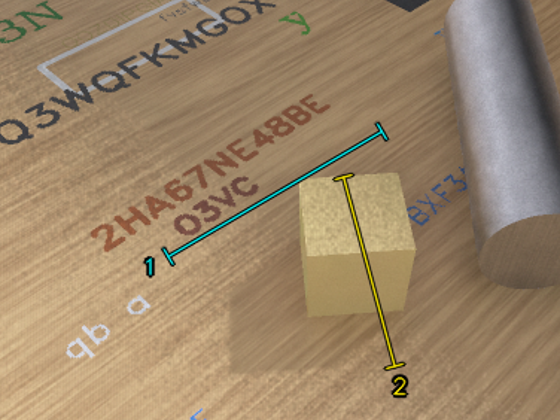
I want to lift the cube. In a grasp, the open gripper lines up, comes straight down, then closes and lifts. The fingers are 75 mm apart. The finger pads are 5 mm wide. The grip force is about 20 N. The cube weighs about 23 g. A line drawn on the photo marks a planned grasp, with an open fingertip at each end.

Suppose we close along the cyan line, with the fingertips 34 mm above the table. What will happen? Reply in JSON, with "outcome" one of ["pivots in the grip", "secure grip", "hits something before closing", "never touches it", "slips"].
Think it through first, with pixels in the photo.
Open fingertips: (168, 256) and (381, 131)
Way in: clear.
Between the pads: nothing. They close 5 mm short of it.
Answer: {"outcome": "never touches it"}
